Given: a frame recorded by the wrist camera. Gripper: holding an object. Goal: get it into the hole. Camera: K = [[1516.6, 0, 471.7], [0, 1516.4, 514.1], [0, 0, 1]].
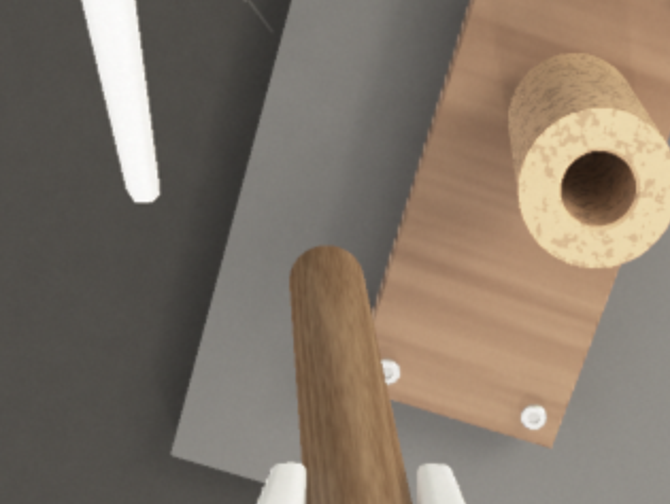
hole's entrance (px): (598, 189)
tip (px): (326, 281)
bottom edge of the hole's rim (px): (597, 227)
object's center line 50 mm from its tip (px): (345, 417)
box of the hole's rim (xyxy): [560, 151, 636, 227]
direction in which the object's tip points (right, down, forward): [-0.13, -0.44, 0.89]

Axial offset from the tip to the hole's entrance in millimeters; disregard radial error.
Unclear when looking along the axis: roughly 0 to 19 mm. A look from the side would help.
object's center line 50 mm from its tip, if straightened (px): (289, 404)
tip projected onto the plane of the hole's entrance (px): (329, 272)
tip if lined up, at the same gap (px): (601, 197)

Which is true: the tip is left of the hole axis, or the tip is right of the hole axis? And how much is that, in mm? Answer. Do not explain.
left, 38.3 mm

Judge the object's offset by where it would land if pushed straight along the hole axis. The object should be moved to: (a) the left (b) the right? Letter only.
b

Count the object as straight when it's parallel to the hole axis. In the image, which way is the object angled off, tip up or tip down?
Tip up

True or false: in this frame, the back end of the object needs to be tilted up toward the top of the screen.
True

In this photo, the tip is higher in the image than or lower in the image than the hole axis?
lower

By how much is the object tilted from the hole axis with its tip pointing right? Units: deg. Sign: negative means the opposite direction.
-7

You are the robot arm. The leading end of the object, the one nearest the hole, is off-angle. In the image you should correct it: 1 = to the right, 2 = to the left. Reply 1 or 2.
1
